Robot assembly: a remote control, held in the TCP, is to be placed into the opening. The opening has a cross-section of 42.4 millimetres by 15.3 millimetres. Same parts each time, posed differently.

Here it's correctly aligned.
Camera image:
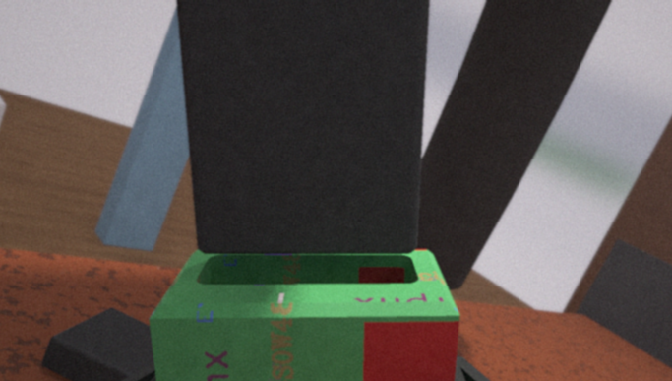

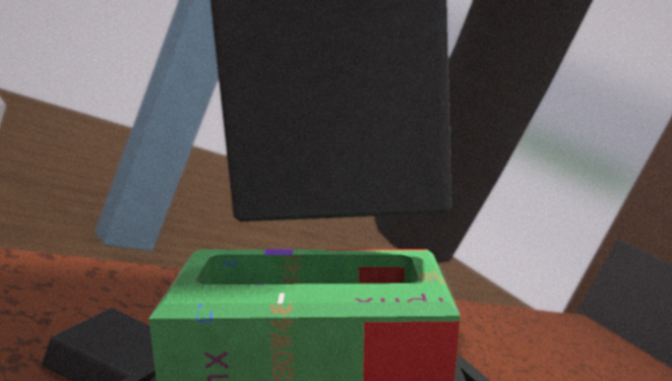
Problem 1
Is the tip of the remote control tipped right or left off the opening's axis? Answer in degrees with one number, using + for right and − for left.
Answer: 4
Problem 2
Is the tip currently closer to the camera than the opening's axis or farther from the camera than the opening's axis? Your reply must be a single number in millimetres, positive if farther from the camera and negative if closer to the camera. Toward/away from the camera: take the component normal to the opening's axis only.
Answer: 0.9
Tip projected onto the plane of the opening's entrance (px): [344, 266]

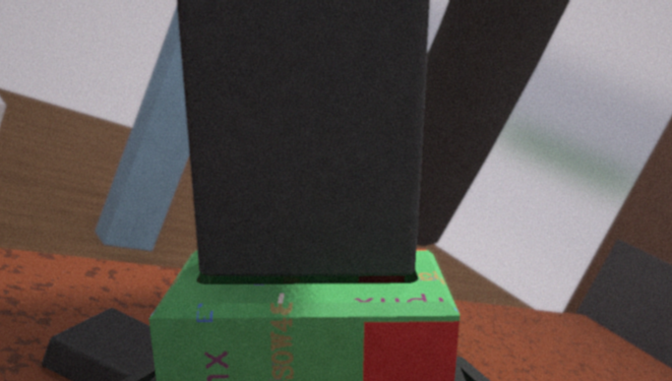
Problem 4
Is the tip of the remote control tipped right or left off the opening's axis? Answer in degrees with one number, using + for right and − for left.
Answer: 0
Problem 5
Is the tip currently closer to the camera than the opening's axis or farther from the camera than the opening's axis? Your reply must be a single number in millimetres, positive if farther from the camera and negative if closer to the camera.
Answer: 0.0
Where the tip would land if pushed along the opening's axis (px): [310, 268]

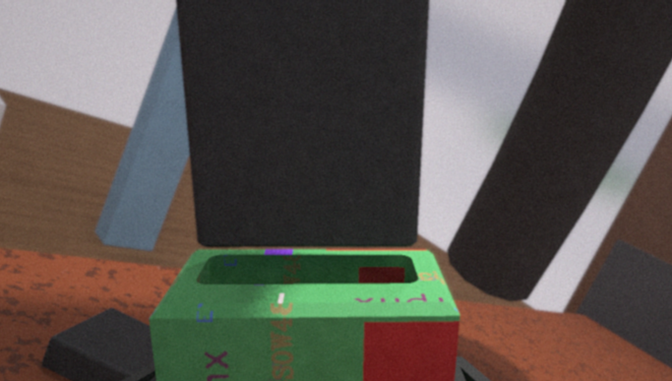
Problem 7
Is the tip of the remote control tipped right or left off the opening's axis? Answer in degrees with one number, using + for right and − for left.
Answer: 0
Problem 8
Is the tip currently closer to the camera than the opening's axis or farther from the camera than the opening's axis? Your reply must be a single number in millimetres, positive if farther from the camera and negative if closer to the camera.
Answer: 0.0
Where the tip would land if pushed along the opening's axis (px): [310, 268]

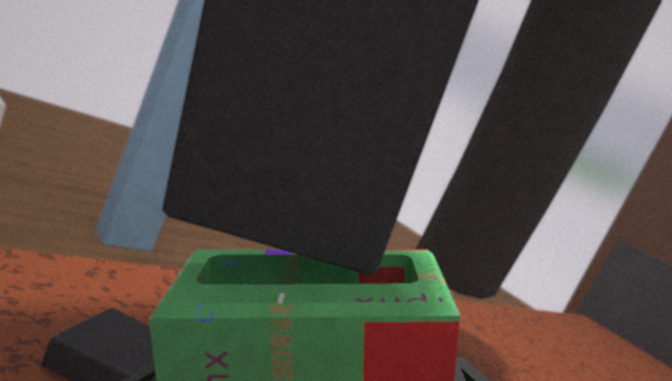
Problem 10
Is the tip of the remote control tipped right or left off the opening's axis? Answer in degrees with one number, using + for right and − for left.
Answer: -16
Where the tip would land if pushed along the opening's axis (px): [277, 269]

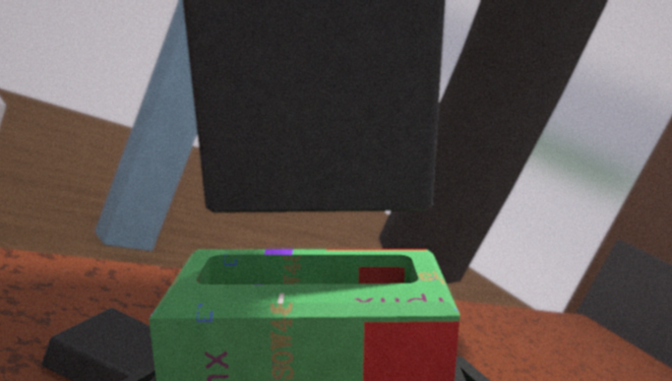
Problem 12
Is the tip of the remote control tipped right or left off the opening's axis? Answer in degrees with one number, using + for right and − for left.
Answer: 1
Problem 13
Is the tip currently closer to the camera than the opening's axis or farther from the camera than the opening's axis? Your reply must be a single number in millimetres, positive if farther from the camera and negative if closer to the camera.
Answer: -1.2
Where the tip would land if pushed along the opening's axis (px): [321, 270]

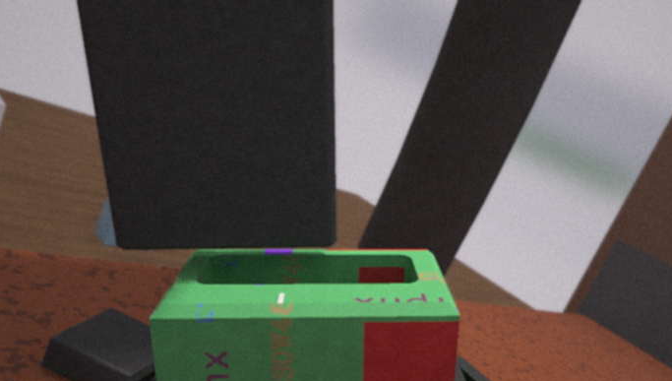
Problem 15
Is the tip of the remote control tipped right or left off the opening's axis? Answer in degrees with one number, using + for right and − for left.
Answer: 1
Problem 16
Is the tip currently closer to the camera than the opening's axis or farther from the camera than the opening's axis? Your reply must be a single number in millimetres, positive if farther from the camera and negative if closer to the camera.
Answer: 4.0
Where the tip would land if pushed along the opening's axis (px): [234, 264]

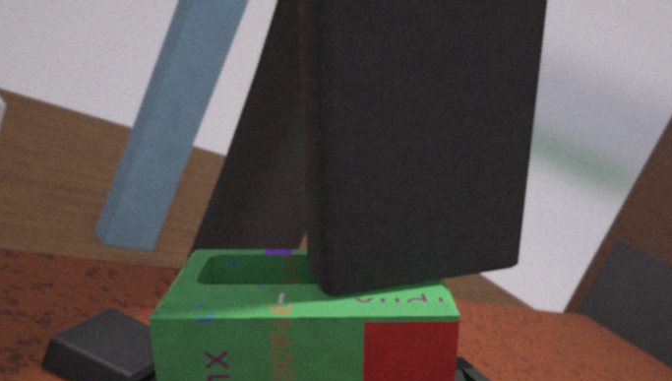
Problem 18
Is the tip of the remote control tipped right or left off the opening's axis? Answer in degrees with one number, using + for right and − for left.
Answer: 1
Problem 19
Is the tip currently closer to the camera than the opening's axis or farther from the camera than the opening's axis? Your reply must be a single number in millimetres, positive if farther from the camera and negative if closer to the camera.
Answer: -1.5
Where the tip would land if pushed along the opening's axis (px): [414, 273]
